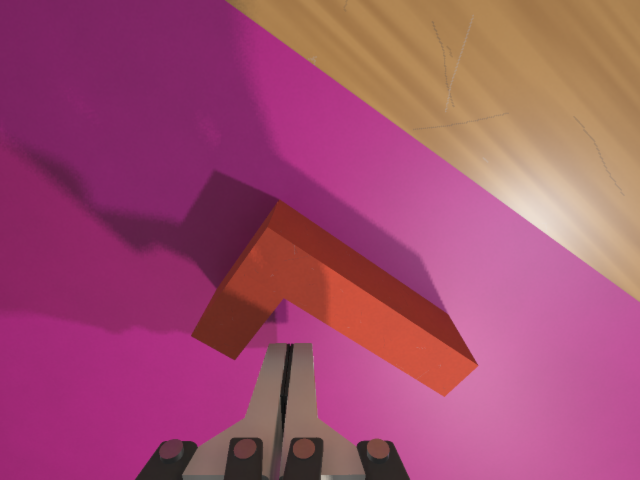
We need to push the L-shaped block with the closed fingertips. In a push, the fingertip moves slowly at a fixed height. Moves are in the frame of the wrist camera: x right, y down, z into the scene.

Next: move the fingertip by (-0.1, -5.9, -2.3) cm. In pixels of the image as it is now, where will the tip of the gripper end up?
(279, 171)

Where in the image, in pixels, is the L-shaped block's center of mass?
(330, 294)

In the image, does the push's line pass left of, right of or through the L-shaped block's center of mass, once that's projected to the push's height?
Left of it

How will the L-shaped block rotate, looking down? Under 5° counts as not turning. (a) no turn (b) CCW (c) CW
c

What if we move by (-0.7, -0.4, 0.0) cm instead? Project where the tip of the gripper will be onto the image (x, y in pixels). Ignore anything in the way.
(268, 358)

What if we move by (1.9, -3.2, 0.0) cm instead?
(350, 270)

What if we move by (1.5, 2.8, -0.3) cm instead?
(338, 465)

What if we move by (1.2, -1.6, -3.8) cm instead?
(336, 361)
